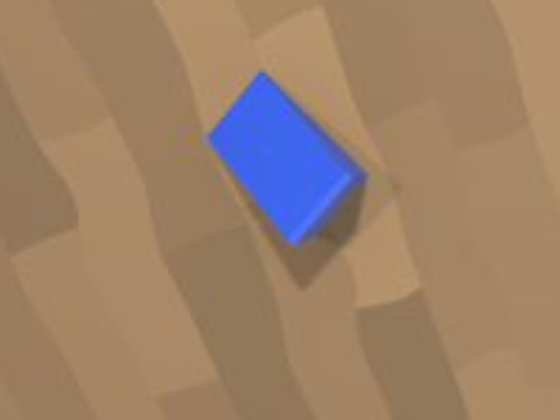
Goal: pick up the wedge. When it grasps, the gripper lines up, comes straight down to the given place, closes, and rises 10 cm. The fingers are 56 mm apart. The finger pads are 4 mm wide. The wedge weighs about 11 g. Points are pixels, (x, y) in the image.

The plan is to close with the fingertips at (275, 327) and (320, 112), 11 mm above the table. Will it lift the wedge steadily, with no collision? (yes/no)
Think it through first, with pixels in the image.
Way in: clear.
The fingers overlap it by 15 mm from their tips.
Width at the pads: 26 mm
Once gripped, the pads press on it about 15° from head-on.
Weight: about 11 g
Center of mass: (295, 170), 5 mm horizontally from the middle of where it's gripped
The pads can hold that.
Answer: yes
